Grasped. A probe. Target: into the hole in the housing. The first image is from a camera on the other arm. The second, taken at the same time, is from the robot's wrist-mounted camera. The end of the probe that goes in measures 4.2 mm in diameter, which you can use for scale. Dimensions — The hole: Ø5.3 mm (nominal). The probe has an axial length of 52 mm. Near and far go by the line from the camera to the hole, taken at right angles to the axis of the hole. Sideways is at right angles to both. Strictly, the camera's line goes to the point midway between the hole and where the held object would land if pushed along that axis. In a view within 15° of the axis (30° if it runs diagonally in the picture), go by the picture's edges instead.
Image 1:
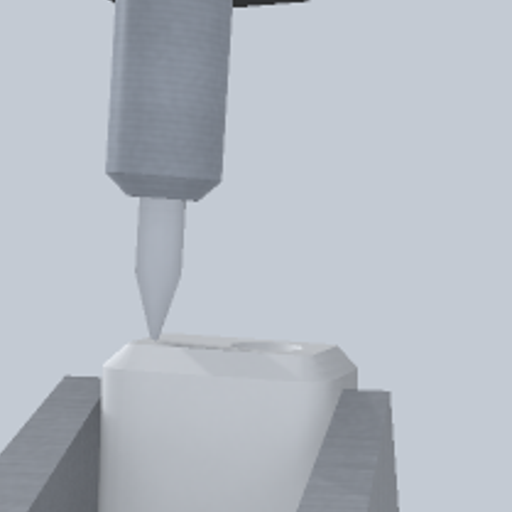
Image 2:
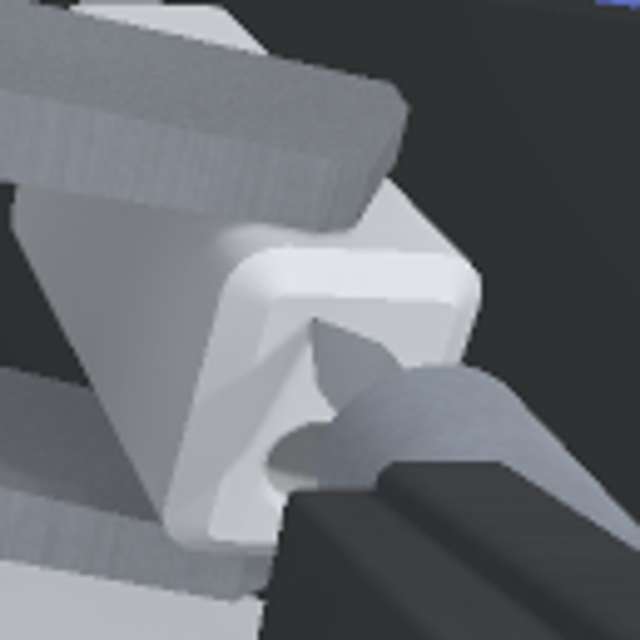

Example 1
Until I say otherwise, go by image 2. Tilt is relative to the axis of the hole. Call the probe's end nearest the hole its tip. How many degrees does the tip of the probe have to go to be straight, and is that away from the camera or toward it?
2°, away from the camera
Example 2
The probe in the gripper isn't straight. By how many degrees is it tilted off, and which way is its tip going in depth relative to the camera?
2°, tip toward the camera
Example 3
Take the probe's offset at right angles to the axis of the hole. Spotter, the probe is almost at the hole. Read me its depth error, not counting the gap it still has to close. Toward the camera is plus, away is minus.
+9.2 mm
